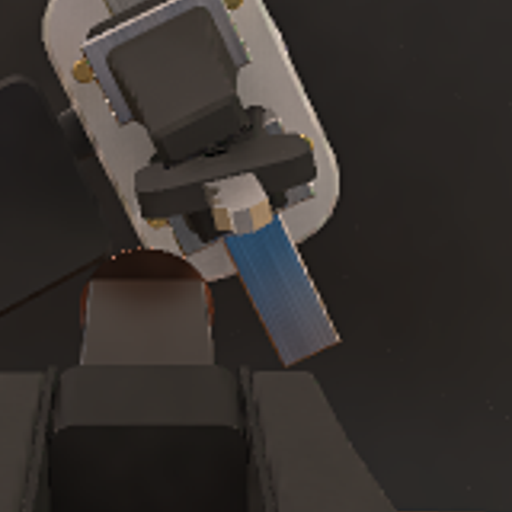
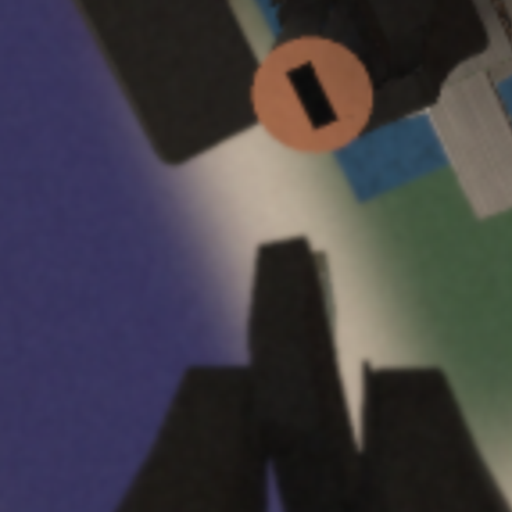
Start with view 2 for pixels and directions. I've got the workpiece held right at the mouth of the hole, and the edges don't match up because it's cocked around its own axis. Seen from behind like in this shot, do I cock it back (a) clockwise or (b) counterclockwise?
b

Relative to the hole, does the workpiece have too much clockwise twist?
Yes.

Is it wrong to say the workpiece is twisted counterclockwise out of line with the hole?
Yes

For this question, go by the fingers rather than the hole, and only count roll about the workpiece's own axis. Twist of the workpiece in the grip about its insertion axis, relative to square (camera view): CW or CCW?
CCW

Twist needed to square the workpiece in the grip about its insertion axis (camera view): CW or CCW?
CW

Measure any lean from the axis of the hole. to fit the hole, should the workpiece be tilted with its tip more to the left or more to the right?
right

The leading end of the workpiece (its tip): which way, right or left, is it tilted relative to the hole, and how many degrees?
Left, 5°

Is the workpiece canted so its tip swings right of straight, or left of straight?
Left

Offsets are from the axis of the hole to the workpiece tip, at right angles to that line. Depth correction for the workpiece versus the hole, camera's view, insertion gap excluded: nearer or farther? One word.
nearer

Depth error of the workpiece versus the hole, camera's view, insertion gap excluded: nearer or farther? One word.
farther

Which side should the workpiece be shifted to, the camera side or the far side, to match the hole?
The camera side, 10 mm.

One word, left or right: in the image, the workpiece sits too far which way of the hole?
right

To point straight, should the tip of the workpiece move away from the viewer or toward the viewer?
toward

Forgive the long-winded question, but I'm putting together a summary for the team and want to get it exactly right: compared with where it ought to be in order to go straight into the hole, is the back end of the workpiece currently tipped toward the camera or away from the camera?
Toward

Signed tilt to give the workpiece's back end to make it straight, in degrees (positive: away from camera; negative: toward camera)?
+5°
